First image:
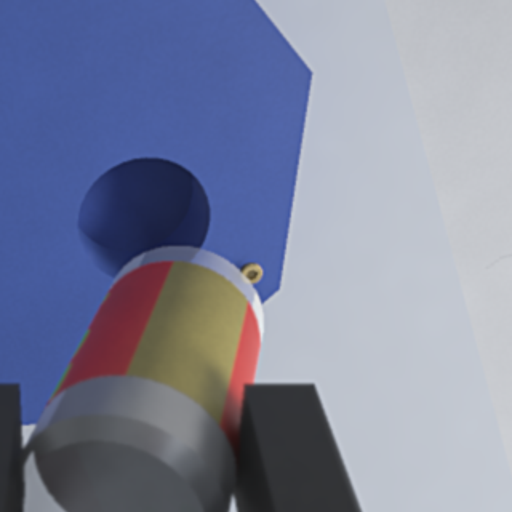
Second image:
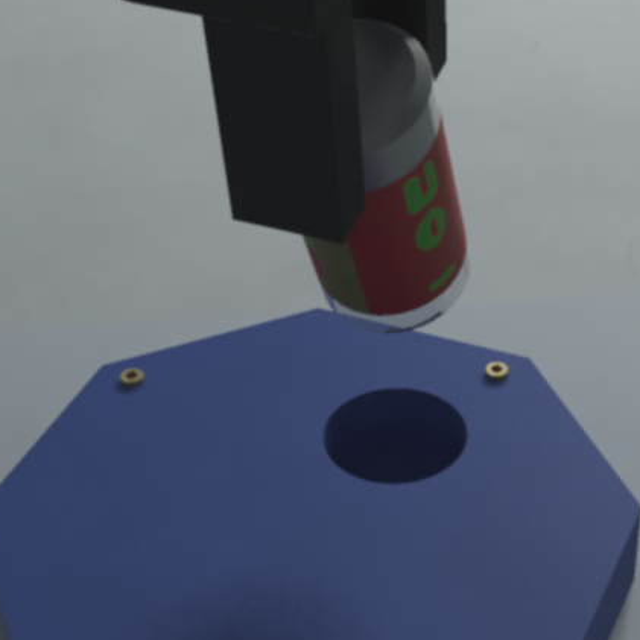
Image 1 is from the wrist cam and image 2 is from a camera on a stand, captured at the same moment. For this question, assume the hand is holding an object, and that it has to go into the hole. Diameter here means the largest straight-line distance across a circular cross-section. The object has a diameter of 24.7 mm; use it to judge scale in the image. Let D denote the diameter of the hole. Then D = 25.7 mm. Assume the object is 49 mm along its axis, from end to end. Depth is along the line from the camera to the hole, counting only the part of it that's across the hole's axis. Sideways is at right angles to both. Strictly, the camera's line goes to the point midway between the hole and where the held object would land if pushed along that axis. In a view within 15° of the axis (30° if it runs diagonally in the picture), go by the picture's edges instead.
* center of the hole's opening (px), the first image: (144, 222)
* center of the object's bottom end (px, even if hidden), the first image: (185, 313)
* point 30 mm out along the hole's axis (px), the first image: (177, 292)
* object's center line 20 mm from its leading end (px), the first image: (161, 379)
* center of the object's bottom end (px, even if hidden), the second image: (396, 275)
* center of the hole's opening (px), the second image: (395, 434)
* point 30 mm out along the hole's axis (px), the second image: (390, 299)
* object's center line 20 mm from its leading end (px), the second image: (376, 203)
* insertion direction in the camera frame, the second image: [0.04, 0.75, 0.67]
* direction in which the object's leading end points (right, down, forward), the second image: [0.17, 0.46, 0.87]
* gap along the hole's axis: 35.0 mm
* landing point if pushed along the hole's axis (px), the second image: (401, 435)
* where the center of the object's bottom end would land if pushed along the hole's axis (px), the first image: (145, 227)
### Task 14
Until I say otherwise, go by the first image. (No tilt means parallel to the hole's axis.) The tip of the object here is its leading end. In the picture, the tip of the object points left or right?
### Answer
right
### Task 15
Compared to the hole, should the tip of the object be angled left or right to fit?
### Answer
Left.
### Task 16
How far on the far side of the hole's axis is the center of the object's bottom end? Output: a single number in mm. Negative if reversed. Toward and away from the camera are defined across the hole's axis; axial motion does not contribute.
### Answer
+1.2
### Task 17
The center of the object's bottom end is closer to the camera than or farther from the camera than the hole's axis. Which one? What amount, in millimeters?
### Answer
1.2 mm farther
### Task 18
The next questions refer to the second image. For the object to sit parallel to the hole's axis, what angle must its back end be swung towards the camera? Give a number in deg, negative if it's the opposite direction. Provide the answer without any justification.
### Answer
-20.3
